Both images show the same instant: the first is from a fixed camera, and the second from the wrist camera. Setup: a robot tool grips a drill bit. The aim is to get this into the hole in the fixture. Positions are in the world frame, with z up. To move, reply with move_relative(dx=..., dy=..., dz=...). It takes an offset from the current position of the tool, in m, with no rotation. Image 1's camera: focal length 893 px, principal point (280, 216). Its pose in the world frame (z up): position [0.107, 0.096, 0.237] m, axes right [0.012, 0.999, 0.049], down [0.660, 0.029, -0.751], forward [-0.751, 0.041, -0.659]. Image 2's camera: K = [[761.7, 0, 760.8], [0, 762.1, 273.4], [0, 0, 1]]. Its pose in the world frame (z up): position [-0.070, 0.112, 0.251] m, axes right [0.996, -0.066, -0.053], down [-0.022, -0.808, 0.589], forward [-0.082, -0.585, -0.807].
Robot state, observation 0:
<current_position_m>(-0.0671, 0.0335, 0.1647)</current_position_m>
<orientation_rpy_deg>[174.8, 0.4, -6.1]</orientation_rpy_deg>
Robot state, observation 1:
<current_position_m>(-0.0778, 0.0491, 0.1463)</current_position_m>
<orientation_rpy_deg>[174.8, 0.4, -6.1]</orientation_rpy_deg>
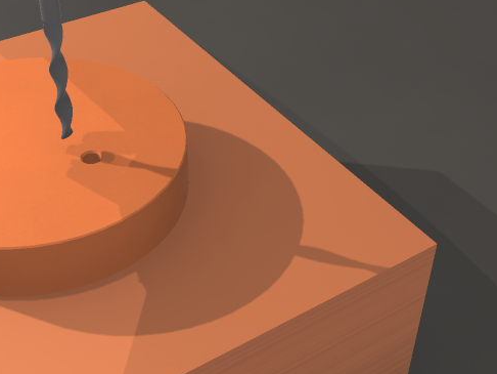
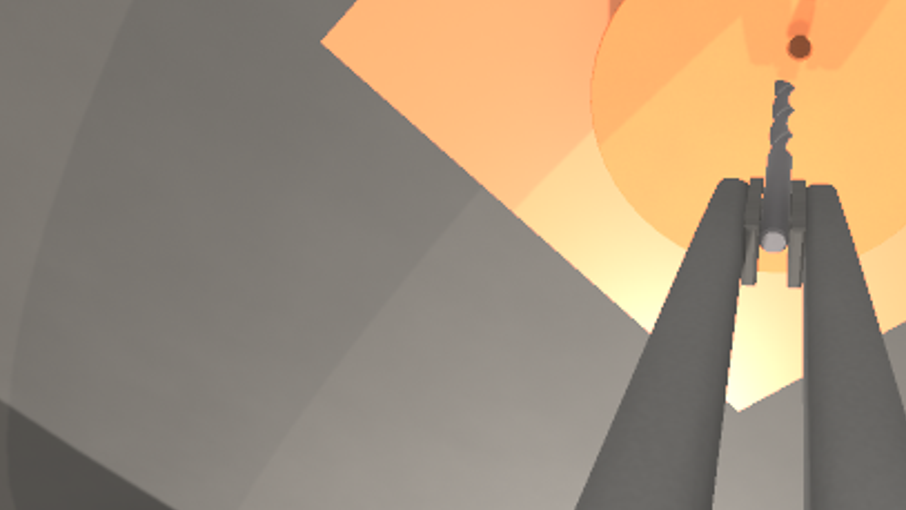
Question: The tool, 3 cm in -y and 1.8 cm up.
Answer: move_relative(dx=0.0000, dy=-0.0300, dz=0.0180)
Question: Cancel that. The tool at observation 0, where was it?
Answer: (-0.0671, 0.0335, 0.1647)
